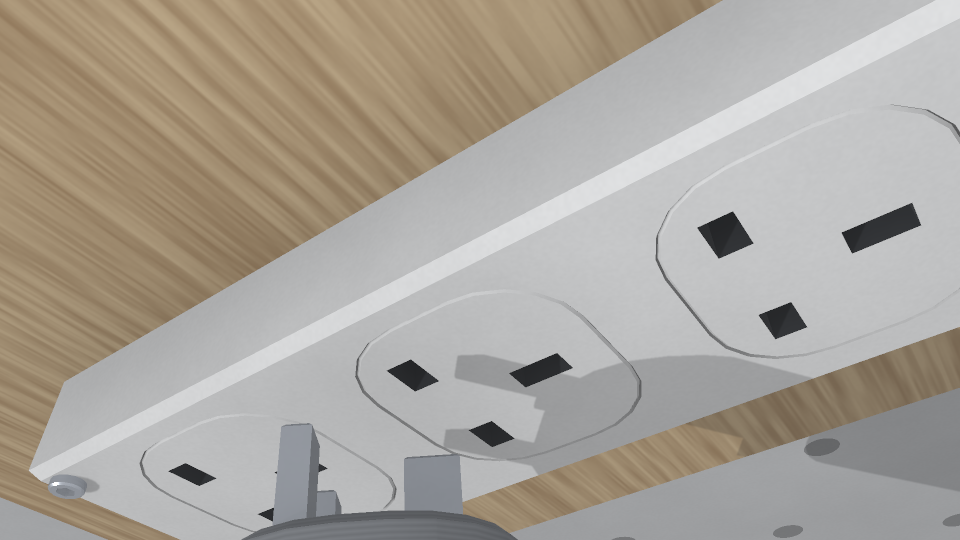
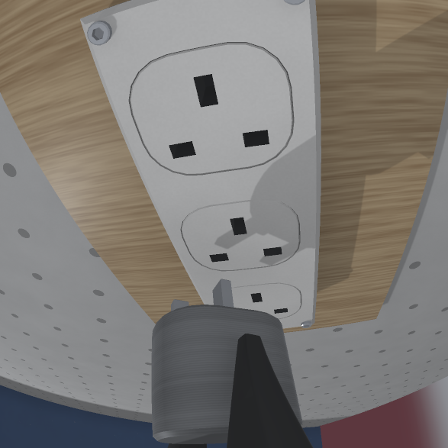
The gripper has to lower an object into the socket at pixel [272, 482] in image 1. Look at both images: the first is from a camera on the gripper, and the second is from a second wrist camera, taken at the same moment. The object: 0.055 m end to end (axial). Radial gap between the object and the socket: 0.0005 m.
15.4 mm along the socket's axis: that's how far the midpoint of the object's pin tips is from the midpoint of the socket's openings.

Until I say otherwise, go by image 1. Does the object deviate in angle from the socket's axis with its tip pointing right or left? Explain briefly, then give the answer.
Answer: Tip at [380, 463]
10 mm back along its center line: [380, 531]
If it were straight, that would be at [375, 528]
The difference has a component of 4.9 px right
At about 7.31 px/mm, that's 4.9 / 7.31 = 0.7 mm
Its rear end leans asin(0.7 / 10) = 4° that way, so its tip points left
So: Left

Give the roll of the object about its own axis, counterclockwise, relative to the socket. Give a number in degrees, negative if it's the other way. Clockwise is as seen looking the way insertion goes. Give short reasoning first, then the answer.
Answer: Across its tip, its midline runs from [300, 468] to [459, 458]
Matched to the socket, that would run from [322, 486] to [443, 438]
So it's rolled about 35° clockwise
So: -35

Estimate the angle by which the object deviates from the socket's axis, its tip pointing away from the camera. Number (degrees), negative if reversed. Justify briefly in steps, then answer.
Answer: If it were straight, the object would be seen about 61° from end-on
It's seen about 65° from end-on
Its rear end leans 65 - 61 = 4° away from the camera, so its tip points towards the camera
So: -4

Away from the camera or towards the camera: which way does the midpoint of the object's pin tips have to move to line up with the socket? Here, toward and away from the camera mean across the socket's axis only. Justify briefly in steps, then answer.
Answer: Image 1: tip at [380, 463], socket at [272, 482]
Image 2: tip at [213, 294], socket at [258, 304]
Let g be the gap along the axis, d the offset away from image 1's camera, and s the offset to the right in image 1
s ≈ 17.0 mm
In image 1 it looks -4.3 mm out along the axis: 0.89 g + 0.46 d - 0.03 s = -4.3
In image 2 it looks -17.1 mm across the axis (right is positive): 0.74 d + 0.67 s = -17.1
Solving: g = 15.6 mm, d = -38.5 mm
So: Away
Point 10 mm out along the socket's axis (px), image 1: [263, 532]
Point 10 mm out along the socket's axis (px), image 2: [259, 322]
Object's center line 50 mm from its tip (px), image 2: [226, 424]
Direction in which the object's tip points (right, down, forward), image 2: [-0.14, -0.70, 0.70]
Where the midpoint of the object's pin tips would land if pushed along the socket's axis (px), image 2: [215, 263]
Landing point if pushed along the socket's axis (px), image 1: [386, 376]

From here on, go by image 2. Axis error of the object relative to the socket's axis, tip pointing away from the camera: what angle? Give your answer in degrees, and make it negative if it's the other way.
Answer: 1
